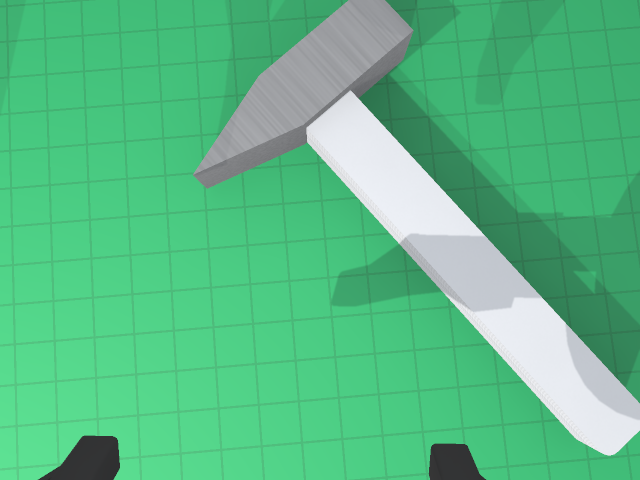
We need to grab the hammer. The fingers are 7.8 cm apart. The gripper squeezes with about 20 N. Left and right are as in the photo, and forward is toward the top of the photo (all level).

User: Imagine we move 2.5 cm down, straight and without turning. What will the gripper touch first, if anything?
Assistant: Nothing

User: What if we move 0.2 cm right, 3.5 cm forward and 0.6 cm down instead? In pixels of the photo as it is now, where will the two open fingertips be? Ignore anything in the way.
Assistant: (139, 313) and (429, 319)

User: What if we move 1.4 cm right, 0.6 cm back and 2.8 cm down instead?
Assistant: (198, 448) and (456, 454)

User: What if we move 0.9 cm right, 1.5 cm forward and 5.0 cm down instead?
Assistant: (201, 367) and (425, 372)

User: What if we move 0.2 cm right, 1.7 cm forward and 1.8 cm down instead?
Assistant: (153, 372) and (422, 378)

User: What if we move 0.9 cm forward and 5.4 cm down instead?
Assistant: (177, 382) and (397, 387)
